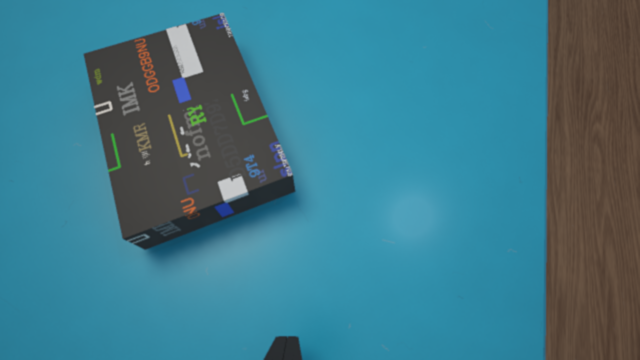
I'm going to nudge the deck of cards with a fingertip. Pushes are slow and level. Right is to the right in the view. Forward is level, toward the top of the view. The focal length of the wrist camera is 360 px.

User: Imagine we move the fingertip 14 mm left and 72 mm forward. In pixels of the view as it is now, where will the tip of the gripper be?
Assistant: (260, 158)

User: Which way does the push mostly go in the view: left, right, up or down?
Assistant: up

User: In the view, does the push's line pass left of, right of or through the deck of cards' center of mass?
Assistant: Right of it

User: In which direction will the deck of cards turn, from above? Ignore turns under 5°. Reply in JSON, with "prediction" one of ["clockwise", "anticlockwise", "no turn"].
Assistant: {"prediction": "anticlockwise"}

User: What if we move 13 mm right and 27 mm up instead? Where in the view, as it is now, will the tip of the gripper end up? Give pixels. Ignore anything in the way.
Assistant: (328, 354)

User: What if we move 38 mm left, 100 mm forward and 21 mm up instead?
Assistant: (196, 70)

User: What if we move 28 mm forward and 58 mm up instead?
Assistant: (271, 217)

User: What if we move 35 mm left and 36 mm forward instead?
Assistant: (198, 243)
